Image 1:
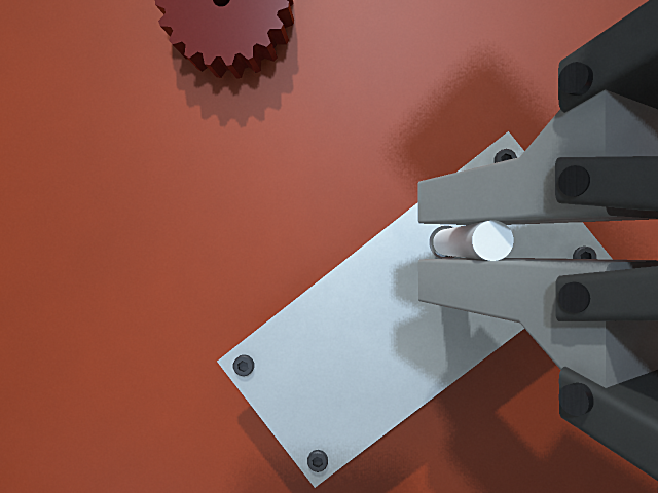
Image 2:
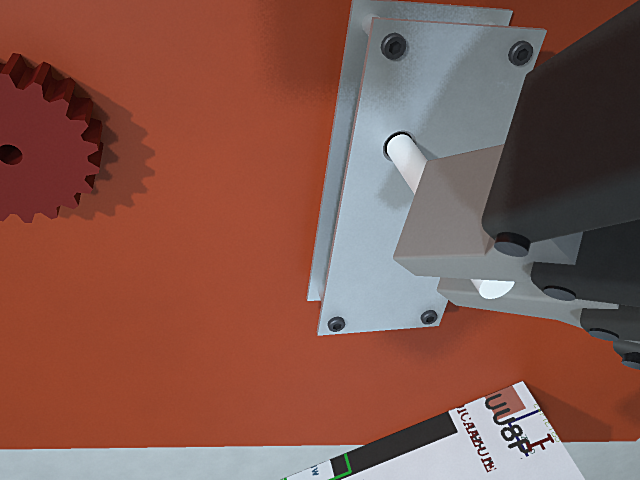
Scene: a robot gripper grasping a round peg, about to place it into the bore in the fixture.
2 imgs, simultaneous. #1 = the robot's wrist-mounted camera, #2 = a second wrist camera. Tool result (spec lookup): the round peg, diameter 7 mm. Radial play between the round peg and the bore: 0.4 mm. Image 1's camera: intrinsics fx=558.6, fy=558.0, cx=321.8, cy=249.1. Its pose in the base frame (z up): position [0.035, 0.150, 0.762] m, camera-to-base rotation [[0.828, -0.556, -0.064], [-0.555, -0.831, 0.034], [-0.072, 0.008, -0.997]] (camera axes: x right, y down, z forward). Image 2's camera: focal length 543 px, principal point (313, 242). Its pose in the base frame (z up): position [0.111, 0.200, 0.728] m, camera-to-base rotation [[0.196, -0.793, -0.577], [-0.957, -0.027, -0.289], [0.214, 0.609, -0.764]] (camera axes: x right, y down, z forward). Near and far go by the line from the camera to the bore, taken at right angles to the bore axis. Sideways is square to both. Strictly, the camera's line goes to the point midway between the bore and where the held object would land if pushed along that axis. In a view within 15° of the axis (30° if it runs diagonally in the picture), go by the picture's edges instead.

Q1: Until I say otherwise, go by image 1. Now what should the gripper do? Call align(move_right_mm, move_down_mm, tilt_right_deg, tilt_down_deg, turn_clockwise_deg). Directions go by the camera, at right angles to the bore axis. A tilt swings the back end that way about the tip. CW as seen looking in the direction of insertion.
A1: align(0.0, 0.1, 0, 0, 0)
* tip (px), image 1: (446, 242)
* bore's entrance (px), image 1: (446, 242)
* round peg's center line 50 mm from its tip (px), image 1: (487, 240)
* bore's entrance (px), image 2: (399, 146)
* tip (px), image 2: (399, 146)
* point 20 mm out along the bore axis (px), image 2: (428, 187)
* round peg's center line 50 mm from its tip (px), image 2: (487, 271)
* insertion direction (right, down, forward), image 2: [-0.21, -0.61, 0.76]
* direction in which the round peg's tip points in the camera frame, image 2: [-0.21, -0.61, 0.76]
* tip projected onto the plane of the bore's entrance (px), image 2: (399, 146)
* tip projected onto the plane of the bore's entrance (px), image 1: (446, 242)
